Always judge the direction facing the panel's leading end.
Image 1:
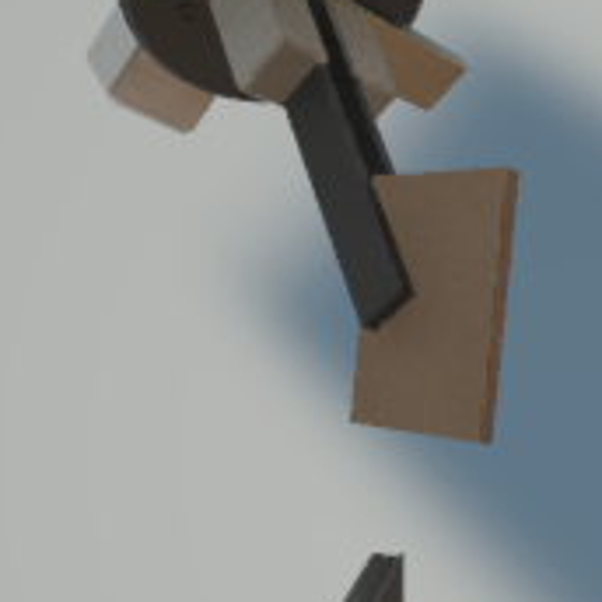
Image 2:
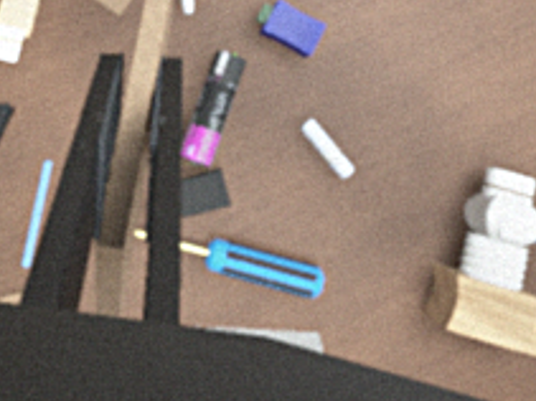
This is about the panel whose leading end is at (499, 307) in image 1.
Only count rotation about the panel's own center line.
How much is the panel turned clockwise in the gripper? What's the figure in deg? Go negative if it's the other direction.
-5

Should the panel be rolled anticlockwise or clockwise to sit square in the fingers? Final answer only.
clockwise
